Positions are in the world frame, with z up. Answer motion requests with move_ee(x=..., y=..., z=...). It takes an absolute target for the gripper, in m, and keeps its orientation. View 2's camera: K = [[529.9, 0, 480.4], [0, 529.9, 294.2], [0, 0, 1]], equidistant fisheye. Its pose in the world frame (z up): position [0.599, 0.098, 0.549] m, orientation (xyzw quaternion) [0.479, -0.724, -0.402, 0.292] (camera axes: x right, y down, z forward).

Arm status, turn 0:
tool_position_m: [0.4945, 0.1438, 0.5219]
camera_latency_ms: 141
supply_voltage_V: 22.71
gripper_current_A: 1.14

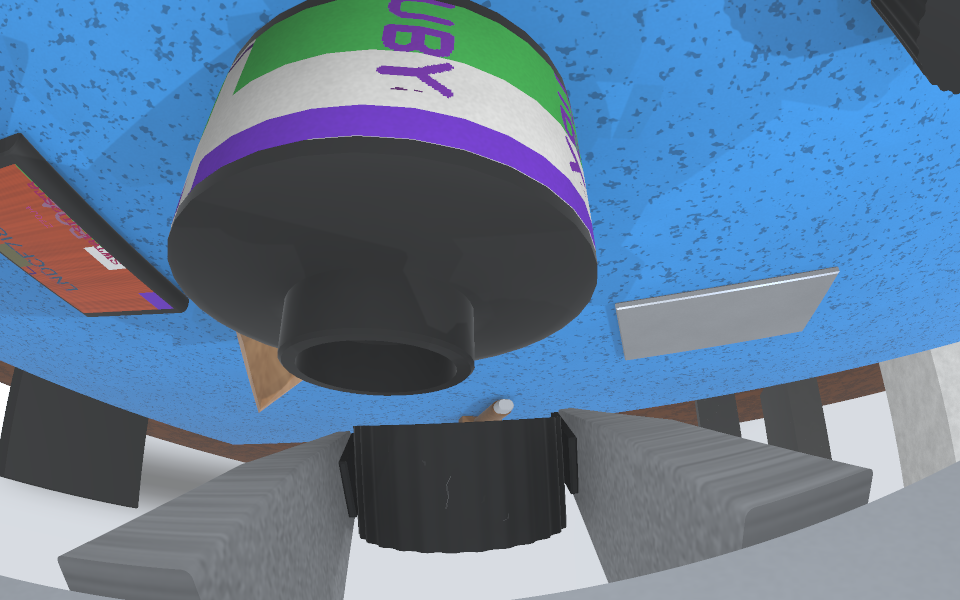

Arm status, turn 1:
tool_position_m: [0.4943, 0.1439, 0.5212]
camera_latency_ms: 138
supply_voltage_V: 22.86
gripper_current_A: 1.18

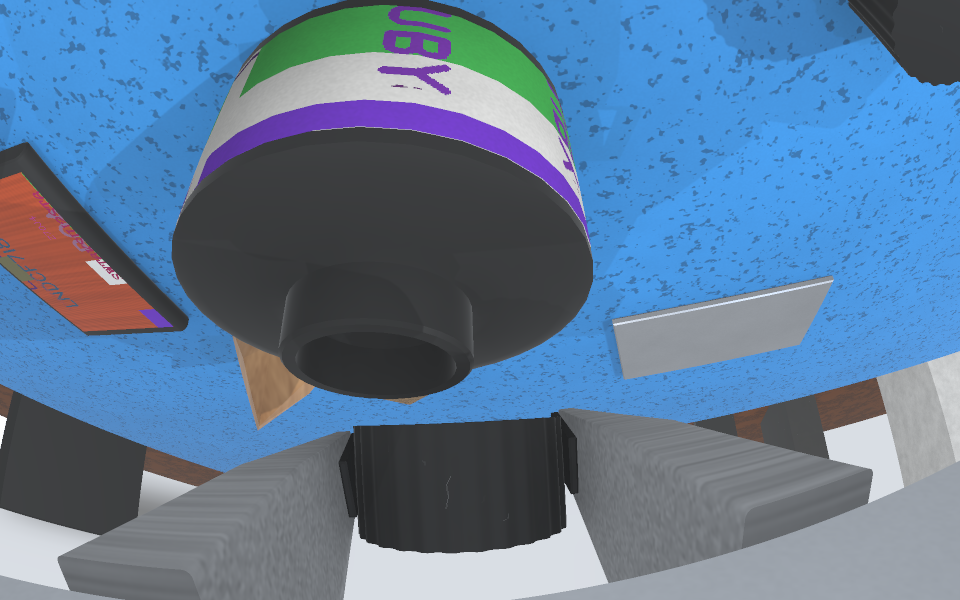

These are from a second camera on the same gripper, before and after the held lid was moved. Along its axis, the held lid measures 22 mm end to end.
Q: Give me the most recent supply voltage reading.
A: 22.86 V

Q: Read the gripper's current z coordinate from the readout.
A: 0.5212

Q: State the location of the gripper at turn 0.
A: [0.4945, 0.1438, 0.5219]

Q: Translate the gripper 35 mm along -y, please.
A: move_ee(x=0.4943, y=0.1089, z=0.5212)

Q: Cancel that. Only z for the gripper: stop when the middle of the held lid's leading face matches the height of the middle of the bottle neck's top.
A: move_ee(x=0.4943, y=0.1439, z=0.5138)
